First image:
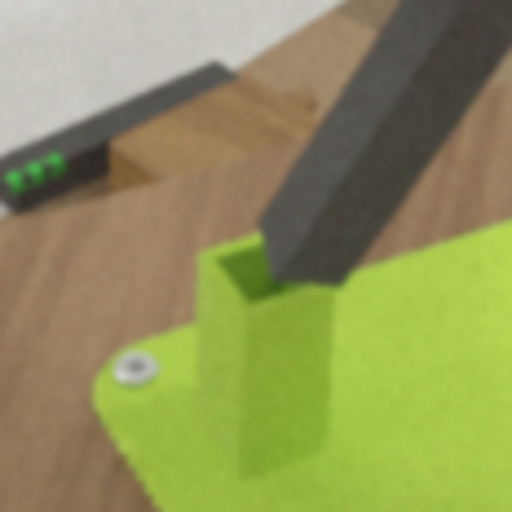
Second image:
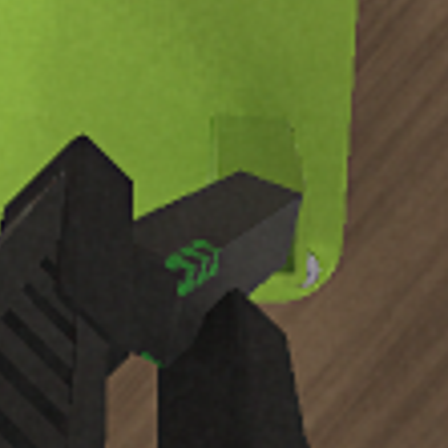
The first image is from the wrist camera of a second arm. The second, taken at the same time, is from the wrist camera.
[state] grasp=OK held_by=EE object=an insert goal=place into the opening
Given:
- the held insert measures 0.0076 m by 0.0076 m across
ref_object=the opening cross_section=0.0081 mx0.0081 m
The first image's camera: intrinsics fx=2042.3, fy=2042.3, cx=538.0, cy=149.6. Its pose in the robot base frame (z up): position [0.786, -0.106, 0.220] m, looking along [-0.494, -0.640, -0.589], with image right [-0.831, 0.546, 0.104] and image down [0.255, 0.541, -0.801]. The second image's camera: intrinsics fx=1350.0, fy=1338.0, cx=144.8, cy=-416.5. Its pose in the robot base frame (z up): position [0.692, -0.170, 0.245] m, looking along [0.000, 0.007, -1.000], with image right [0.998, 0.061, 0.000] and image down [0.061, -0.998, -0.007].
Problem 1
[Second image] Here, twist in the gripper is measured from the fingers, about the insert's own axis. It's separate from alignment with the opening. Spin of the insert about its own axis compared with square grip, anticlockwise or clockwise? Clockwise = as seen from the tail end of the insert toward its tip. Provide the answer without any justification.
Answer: anticlockwise
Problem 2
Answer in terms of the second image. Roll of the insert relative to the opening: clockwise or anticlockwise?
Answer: clockwise
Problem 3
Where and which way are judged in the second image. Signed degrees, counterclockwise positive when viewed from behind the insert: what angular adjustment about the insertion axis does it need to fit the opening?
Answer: +12
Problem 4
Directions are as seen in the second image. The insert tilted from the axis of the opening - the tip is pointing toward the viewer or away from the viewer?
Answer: away
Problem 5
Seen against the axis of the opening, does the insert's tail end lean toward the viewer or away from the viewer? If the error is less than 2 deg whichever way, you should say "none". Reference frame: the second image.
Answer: toward
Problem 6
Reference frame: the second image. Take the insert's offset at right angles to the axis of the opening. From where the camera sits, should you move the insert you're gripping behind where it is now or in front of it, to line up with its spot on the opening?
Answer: Behind
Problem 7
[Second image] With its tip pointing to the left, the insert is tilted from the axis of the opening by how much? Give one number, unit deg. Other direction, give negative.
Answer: -13
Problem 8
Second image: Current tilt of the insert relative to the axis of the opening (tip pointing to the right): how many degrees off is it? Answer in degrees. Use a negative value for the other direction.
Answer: 13
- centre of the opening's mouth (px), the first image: [267, 269]
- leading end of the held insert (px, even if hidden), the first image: [297, 258]
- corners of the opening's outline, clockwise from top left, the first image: [212, 257], [284, 235], [322, 281], [249, 305]
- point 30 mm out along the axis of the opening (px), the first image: [275, 18]
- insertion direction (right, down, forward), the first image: [-0.10, 0.80, 0.59]
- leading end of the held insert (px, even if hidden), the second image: [263, 215]
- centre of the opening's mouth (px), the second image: [263, 237]
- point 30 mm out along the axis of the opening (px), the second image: [291, 389]
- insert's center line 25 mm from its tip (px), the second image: [209, 250]
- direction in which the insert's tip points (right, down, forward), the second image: [0.29, 0.30, 0.91]
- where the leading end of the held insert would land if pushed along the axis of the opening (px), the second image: [260, 196]
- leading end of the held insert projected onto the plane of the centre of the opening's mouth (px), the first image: [295, 295]
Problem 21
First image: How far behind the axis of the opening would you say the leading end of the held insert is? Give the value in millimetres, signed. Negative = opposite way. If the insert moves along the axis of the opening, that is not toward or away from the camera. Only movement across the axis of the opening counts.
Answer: -3.9
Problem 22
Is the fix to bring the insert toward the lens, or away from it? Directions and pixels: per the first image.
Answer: Away from the lens, 3.9 mm.
